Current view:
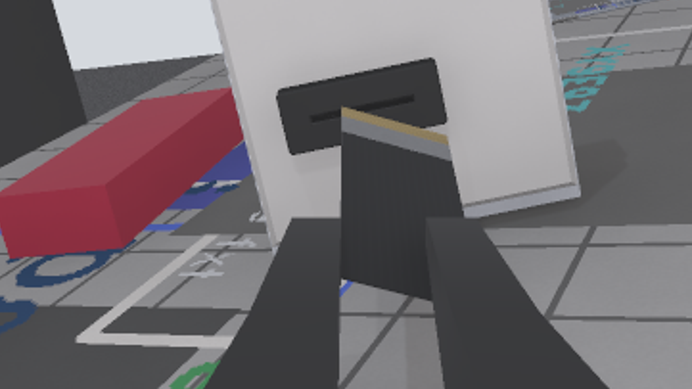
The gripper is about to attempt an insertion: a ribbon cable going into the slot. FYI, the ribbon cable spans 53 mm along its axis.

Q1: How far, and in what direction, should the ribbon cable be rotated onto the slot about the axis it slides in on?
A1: 29 degrees counterclockwise
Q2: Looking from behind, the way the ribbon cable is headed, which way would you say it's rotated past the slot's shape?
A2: Clockwise.
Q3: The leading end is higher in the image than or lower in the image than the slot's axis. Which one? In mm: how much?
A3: Higher, 2 mm
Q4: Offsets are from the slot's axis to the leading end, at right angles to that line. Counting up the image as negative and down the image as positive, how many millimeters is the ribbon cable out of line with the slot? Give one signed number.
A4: -2 mm
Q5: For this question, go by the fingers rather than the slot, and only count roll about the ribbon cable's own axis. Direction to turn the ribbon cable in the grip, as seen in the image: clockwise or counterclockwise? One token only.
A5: counterclockwise
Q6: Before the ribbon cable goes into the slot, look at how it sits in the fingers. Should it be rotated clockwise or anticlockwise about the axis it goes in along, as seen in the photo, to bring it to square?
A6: It should be rotated anticlockwise.
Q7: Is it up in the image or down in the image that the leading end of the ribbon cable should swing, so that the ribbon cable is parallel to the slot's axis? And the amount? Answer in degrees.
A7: Down, 8°
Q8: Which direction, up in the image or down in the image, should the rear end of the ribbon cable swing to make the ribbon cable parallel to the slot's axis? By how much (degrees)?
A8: Up, 8°
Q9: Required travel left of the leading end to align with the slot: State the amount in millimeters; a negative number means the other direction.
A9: 5
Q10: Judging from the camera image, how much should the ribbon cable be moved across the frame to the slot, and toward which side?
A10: 5 mm toward the left
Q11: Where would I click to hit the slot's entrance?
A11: [362, 109]
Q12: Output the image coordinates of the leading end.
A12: [394, 122]
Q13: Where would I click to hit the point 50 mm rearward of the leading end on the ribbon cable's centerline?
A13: [412, 281]
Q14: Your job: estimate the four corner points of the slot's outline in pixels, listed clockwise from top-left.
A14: [310, 116], [412, 95], [414, 102], [311, 123]
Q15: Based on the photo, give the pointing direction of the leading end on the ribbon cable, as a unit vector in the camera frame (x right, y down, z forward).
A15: [-0.03, -0.37, 0.93]
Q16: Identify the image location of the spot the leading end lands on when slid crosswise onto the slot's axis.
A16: [363, 136]
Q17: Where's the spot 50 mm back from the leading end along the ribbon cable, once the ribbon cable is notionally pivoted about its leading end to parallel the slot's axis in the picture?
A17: [410, 232]
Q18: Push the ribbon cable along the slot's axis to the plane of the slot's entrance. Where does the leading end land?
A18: [390, 96]
